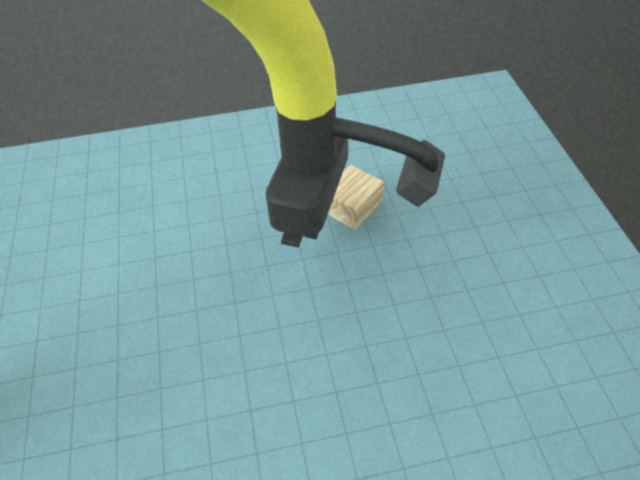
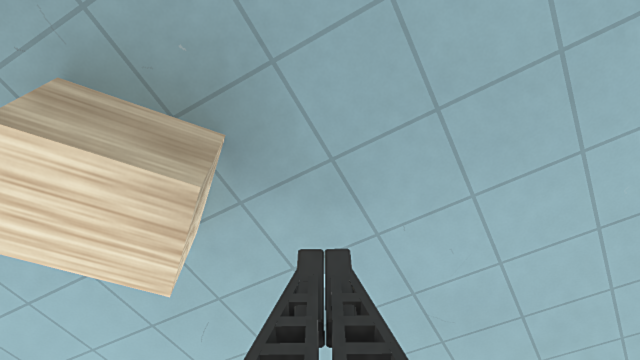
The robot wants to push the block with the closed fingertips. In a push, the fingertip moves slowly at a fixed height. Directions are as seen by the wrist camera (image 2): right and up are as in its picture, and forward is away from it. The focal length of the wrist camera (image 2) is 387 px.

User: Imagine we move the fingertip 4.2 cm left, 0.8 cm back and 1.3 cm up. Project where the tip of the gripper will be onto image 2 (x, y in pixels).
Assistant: (174, 219)

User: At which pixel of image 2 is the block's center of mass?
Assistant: (115, 189)

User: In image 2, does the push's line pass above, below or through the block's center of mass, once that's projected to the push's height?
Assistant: Through it

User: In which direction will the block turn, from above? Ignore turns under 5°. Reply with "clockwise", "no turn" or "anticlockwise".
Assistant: no turn
